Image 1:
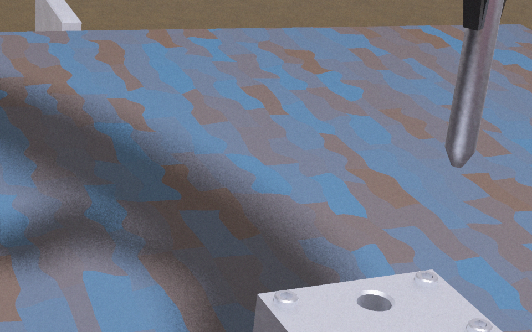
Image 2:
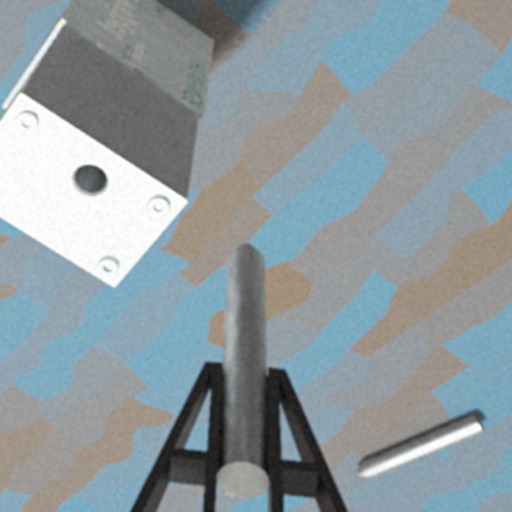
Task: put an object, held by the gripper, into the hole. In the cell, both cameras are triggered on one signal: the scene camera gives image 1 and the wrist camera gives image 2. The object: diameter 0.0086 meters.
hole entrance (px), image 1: (374, 300)
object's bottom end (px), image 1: (457, 165)
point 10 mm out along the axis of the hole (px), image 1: (379, 266)
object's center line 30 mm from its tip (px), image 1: (475, 63)
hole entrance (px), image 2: (90, 180)
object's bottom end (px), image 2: (246, 248)
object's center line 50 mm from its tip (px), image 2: (243, 410)
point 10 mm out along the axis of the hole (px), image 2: (83, 200)
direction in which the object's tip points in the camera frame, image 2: [0.11, -0.40, 0.91]
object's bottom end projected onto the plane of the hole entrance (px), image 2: (247, 192)
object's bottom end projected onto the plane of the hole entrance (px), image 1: (442, 244)
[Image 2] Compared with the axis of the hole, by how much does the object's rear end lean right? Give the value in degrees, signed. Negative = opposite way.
0
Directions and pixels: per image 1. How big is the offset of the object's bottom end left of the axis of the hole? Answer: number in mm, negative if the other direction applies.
-15.6
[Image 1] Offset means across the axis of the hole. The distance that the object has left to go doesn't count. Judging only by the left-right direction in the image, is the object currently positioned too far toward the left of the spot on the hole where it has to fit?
No
